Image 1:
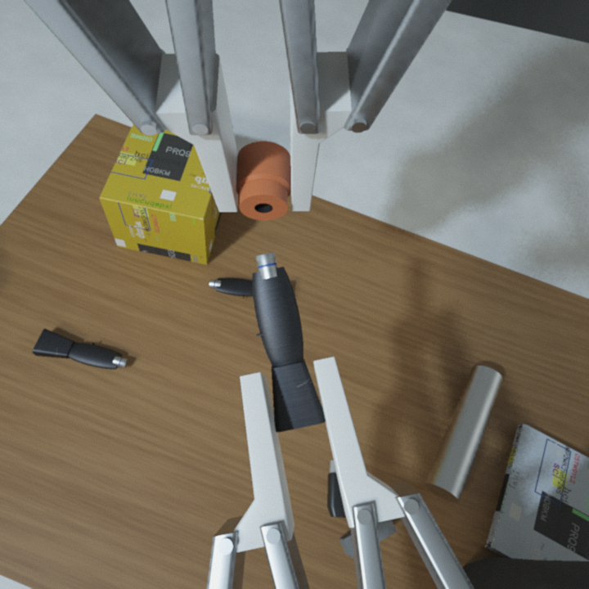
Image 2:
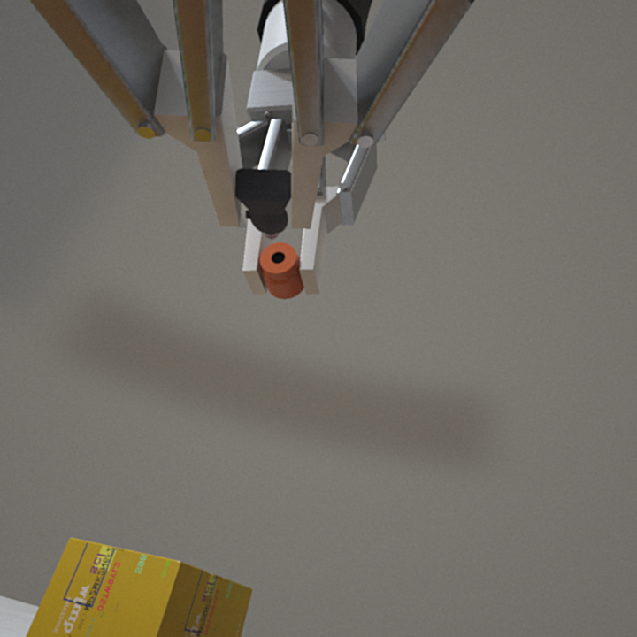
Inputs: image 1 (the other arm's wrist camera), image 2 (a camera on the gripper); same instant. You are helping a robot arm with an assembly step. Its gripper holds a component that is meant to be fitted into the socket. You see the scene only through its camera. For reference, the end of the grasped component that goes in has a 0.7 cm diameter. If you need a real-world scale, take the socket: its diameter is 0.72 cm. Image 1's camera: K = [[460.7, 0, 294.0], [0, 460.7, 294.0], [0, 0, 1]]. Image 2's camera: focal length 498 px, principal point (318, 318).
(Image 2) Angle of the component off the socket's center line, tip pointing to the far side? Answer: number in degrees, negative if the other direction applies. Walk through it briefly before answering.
Tip at (271, 232)
50 mm back along its center line: (265, 198)
If it were straight, that would be at (243, 149)
The difference has a component of 42.7 px to the near side
At about 1.98 px/mm, that's 42.7 / 1.98 = 21.6 mm
Its tail end leans asin(21.6 / 50) = 26° that way, so its tip points to the far side
Answer: 26
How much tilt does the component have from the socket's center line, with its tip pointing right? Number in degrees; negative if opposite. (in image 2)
-2
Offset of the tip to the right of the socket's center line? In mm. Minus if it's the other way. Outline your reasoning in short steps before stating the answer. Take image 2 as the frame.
Tip at (271, 232), socket at (278, 257)
Gap along the axis ≈ 19.8 mm
Pushed straight in, it lands at (279, 256)
Its miss has a component of 1.6 px right
Scale that way ≈ 2.02 px/mm
Offset = 1.6 / 2.02 = 0.8 mm
Answer: 0.8
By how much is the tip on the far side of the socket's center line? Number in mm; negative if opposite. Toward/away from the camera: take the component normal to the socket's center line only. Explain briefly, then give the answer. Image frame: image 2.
Image 2: tip at (271, 232), socket at (278, 257)
Image 1: tip at (264, 254), socket at (263, 208)
Let g be the gap along the axis, d the offset away from image 2's camera, and s the offset to the right in image 2
s ≈ 0.8 mm
In image 2 it looks 12.0 mm out along the axis: 0.6 g + 0.8 d = 12.0
In image 1 it looks 16.6 mm out along the axis: 0.85 g - 0.47 d - 0.22 s = 16.6
Solving: g = 19.8 mm, d = 0.1 mm
Answer: 0.1
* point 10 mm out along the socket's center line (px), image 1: (263, 231)
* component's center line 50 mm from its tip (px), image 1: (292, 386)
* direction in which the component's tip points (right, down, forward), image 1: [-0.20, -0.98, -0.04]
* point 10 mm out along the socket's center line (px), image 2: (274, 245)
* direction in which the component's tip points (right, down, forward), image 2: [-0.05, 0.07, 1.00]
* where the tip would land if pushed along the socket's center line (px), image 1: (265, 207)
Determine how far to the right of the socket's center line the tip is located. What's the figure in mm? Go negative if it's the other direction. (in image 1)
0.7
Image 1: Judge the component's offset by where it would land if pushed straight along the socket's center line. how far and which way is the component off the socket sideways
0.7 mm right
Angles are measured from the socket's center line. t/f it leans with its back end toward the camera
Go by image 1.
false
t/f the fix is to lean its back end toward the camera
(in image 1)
true
